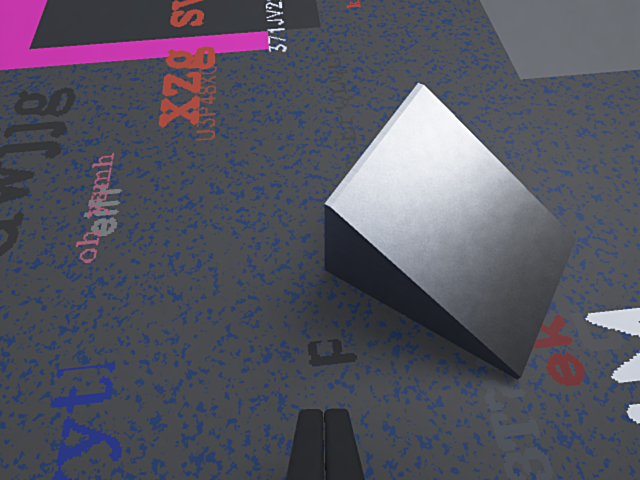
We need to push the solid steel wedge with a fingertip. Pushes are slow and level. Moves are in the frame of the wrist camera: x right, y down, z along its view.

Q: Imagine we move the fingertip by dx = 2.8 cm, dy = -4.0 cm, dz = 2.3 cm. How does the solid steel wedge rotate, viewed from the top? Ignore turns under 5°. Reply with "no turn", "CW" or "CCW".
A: no turn
